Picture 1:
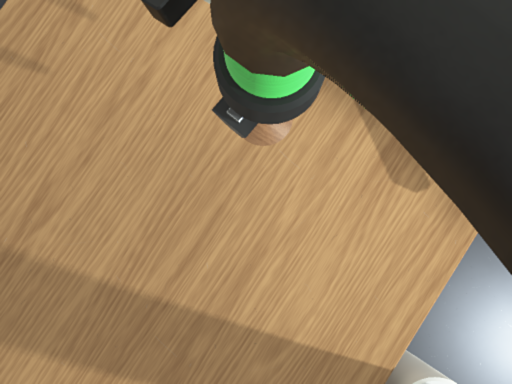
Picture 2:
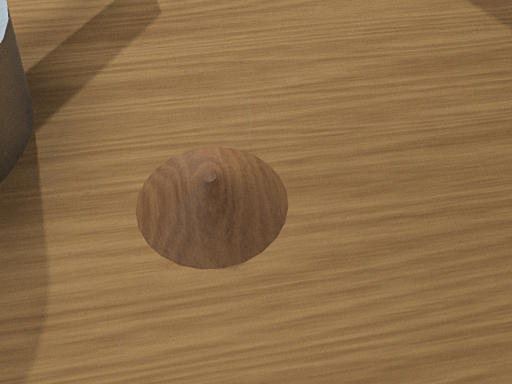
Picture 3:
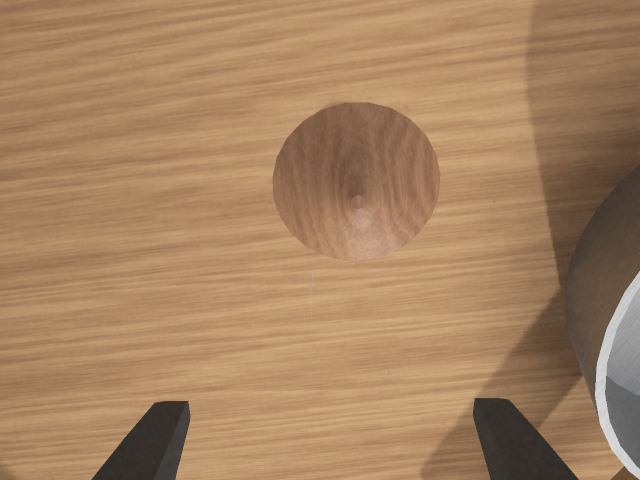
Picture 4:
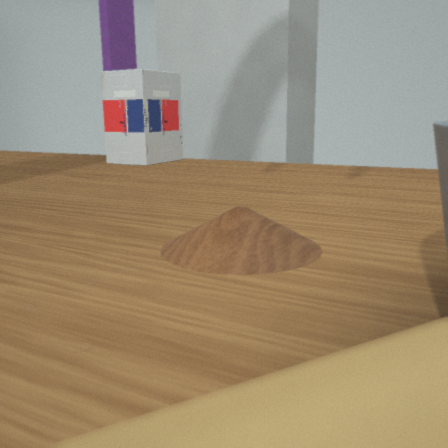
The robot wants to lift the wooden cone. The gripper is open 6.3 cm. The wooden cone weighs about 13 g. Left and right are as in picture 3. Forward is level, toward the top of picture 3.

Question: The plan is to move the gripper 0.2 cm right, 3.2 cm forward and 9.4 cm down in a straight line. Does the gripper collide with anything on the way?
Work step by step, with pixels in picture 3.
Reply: Path of the gripper's tip: [330, 407] to [334, 150]
Height above the table: 11.4 cm to 2.0 cm
Nothing is in the way.
Answer: No.
